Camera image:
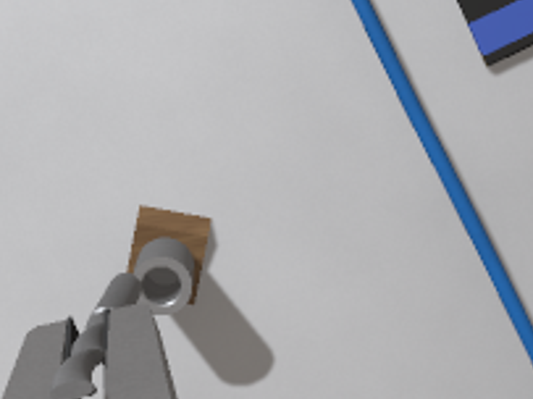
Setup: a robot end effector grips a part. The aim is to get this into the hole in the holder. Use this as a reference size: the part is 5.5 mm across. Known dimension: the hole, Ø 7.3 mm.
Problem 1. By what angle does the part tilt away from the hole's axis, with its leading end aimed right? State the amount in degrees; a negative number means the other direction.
2

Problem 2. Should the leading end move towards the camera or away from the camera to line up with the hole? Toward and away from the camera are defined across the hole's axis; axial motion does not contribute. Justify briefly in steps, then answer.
Leading end at (126, 287), hole at (161, 286)
Gap along the axis ≈ 16.6 mm
Pushed straight in, it lands at (133, 264)
Its miss has a component of 14.8 px towards the camera
Scale that way ≈ 5.1 px/mm
Offset = 14.8 / 5.1 = 2.9 mm
Final answer: away

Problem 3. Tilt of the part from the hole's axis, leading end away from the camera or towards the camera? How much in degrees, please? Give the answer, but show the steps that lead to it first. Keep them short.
If it were straight, the part would be seen about 16° from end-on
It's seen about 14° from end-on
Its rear end leans 16 - 14 = 2° towards the camera, so its leading end points away from the camera
Final answer: 2° away

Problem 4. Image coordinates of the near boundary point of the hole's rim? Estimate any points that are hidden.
(165, 268)

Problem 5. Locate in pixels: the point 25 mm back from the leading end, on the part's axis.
(107, 323)

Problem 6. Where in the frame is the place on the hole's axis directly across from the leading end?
(156, 311)

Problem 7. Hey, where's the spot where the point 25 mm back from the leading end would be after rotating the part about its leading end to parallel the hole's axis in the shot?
(112, 330)
